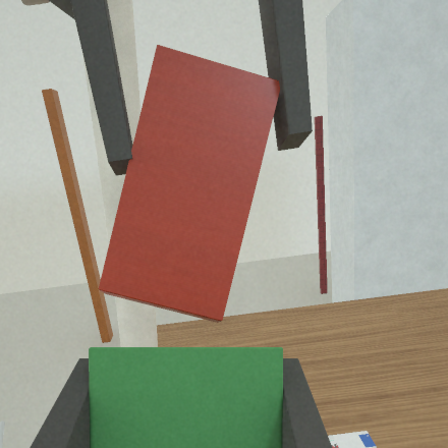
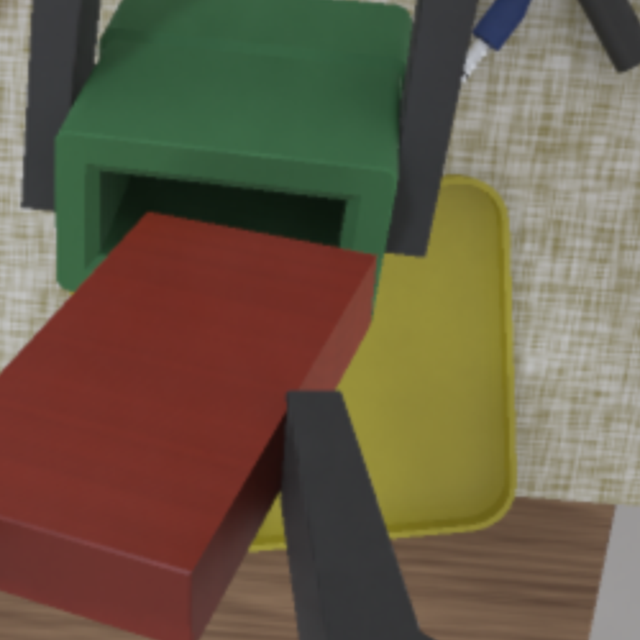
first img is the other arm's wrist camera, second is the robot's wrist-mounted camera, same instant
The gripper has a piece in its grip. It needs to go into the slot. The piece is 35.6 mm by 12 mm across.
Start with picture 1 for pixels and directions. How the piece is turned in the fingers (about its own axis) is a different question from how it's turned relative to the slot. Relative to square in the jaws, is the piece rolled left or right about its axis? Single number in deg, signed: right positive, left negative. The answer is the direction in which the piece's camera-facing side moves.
+1

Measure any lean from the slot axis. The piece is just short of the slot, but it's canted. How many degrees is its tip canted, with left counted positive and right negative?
+14°

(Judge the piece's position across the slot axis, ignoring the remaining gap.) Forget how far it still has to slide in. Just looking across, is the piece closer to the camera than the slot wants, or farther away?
closer

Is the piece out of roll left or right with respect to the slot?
right

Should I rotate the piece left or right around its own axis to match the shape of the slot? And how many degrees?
left, 4 degrees
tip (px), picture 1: (161, 307)
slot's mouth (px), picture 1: (188, 347)
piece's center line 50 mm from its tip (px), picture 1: (202, 138)
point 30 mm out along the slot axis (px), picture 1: (188, 245)
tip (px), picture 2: (258, 267)
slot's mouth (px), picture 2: (217, 234)
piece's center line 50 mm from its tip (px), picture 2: (114, 466)
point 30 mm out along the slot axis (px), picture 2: (188, 340)
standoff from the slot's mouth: 11.6 mm
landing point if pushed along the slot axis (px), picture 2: (266, 229)
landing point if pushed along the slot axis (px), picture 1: (161, 347)
